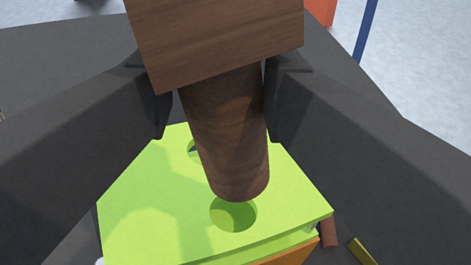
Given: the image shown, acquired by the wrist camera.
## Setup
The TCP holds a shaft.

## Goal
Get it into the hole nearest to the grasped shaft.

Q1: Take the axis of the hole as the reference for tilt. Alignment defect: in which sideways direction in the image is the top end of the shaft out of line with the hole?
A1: Left
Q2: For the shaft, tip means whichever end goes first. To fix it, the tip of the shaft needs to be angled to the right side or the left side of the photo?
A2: It needs to be angled to the left side.
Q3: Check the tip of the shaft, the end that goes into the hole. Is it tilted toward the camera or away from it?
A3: Away from it
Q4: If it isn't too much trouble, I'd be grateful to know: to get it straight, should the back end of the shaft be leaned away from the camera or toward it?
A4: Away
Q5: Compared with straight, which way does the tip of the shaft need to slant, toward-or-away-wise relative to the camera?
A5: Toward the camera
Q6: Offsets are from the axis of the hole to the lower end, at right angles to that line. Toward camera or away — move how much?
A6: 7 mm away from the camera.
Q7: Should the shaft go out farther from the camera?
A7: Yes
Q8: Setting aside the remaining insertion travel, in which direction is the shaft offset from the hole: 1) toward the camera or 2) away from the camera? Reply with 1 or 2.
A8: 1
